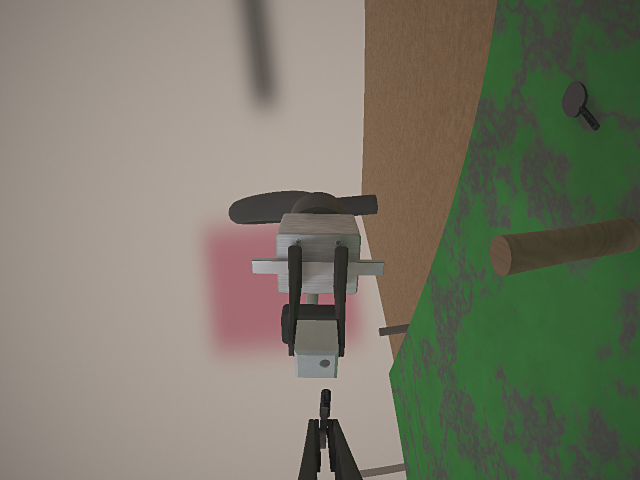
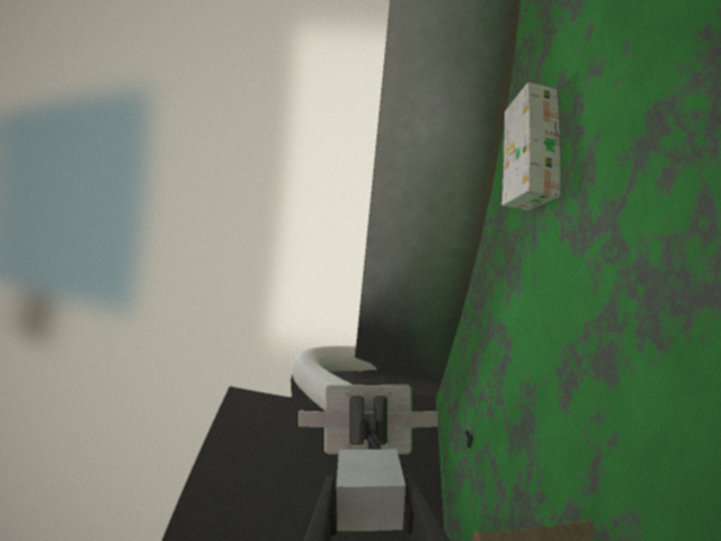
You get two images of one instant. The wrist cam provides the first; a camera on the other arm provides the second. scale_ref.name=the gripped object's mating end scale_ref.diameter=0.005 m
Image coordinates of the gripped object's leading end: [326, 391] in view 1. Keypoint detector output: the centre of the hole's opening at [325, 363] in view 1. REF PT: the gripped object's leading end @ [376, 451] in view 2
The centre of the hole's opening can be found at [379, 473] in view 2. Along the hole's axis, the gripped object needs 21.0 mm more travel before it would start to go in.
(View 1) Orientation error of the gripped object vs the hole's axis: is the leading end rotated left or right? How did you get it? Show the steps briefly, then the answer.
Leading end at [326, 391]
30 mm back along its center line: [322, 441]
If it were straight, that would be at [327, 441]
The difference has a component of 4.3 px left
At about 2.36 px/mm, that's 4.3 / 2.36 = 1.8 mm
Its rear end leans asin(1.8 / 30) = 3° that way, so its leading end points right
Answer: Right
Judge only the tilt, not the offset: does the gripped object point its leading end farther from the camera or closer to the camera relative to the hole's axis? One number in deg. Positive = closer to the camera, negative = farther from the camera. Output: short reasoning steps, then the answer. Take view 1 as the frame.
Leading end at [326, 391]
30 mm back along its center line: [322, 441]
If it were straight, that would be at [327, 441]
The difference has a component of 0.6 px farther from the camera
At about 1.24 px/mm, that's 0.6 / 1.24 = 0.5 mm
Its rear end leans asin(0.5 / 30) = 1° that way, so its leading end points closer to the camera
Answer: 1
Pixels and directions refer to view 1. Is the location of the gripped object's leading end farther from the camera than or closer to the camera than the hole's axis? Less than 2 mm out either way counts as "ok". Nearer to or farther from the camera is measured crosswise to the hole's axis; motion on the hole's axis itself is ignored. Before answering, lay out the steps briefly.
Leading end at [326, 391], hole at [325, 363]
Gap along the axis ≈ 21.0 mm
Pushed straight in, it lands at [325, 363]
Its miss has a component of 0.0 px closer to the camera
Scale that way ≈ 1.34 px/mm
Offset = 0.0 / 1.34 = 0.0 mm
Answer: ok
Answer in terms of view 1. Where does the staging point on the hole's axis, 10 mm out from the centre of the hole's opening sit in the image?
[325, 376]
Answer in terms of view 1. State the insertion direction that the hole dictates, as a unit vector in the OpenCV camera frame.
[0.00, -0.36, 0.93]
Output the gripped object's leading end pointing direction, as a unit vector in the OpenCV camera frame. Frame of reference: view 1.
[0.06, -0.38, 0.92]
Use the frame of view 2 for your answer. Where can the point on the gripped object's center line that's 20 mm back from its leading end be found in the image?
[371, 433]
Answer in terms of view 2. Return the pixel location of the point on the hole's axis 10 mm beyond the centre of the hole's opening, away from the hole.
[377, 462]
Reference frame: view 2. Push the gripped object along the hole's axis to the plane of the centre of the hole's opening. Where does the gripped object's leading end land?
[379, 473]
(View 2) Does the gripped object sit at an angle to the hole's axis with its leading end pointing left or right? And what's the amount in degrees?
3° right
